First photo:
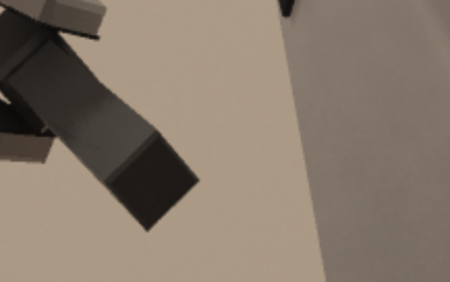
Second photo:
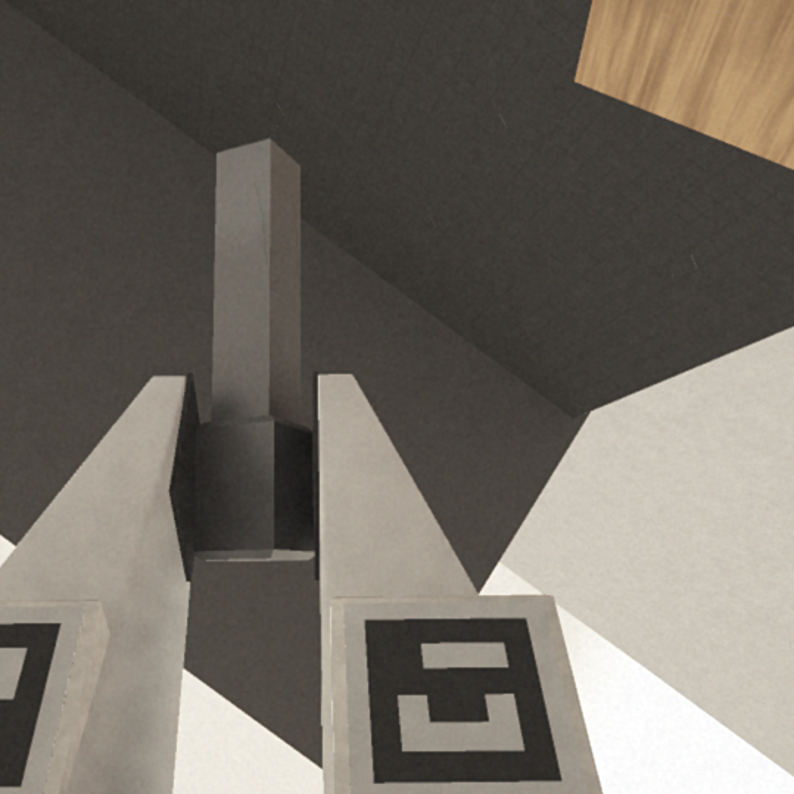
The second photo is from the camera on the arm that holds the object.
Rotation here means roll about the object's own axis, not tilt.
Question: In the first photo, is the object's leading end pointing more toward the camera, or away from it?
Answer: toward
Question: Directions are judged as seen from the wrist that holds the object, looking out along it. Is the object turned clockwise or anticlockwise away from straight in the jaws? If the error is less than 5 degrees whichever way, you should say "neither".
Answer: anticlockwise
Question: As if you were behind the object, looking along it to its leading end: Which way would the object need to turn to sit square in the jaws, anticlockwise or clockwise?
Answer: clockwise
